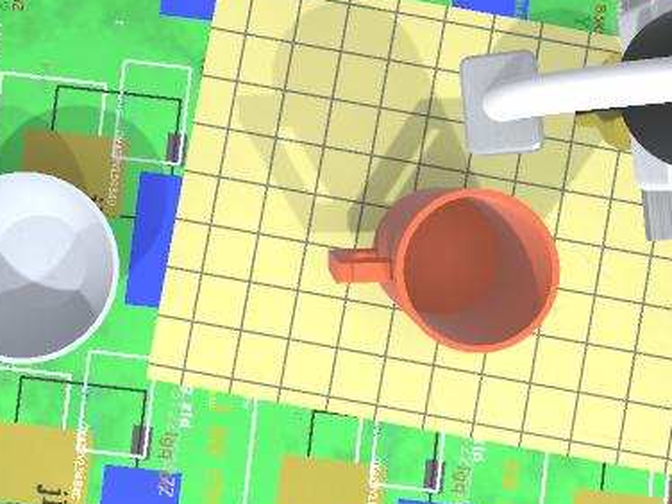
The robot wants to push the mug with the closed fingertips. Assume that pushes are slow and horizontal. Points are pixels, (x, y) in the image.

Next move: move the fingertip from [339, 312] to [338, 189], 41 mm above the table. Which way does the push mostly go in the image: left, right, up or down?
up

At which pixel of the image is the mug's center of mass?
[442, 260]

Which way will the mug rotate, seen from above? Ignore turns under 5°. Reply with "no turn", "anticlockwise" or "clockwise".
clockwise
